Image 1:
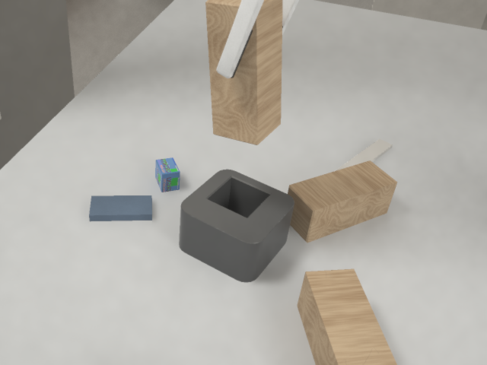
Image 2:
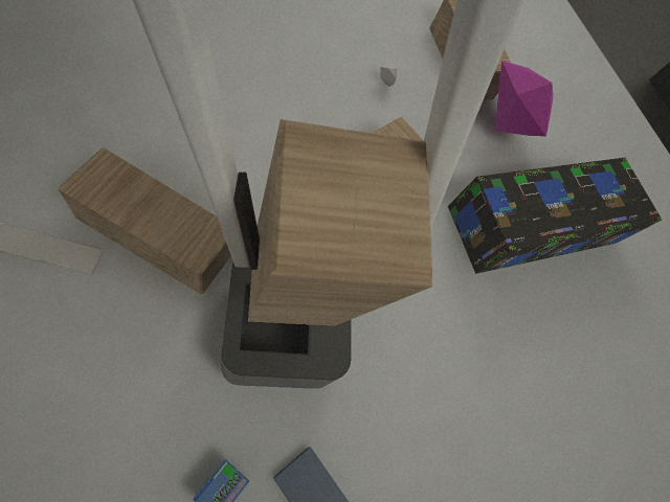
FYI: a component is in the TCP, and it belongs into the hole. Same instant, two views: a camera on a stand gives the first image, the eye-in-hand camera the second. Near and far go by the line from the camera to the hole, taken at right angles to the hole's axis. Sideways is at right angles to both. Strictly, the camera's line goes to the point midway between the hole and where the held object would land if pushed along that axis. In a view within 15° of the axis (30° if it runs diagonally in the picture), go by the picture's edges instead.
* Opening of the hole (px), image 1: (239, 195)
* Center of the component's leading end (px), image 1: (247, 130)
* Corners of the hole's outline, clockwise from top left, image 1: (207, 198), (231, 176), (270, 193), (247, 217)
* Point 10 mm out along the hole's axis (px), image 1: (240, 186)
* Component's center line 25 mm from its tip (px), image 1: (246, 99)
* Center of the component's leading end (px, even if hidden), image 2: (294, 281)
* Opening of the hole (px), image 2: (276, 318)
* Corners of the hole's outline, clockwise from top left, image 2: (246, 284), (310, 290), (308, 353), (239, 349)
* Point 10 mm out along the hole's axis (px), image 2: (279, 313)
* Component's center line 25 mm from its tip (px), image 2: (303, 269)
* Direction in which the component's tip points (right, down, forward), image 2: [-0.24, 0.26, 0.94]
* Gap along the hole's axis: 63.7 mm
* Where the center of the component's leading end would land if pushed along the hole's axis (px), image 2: (276, 318)
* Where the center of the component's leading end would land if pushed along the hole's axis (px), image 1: (239, 195)
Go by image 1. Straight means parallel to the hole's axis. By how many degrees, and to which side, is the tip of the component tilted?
8° to the right
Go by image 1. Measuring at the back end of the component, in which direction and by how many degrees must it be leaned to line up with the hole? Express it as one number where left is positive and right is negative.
-8°
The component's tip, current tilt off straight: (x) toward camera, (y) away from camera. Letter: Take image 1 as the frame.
x
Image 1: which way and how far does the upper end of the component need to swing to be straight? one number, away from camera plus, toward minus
-4°
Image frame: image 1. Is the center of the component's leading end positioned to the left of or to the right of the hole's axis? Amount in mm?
0.0 mm
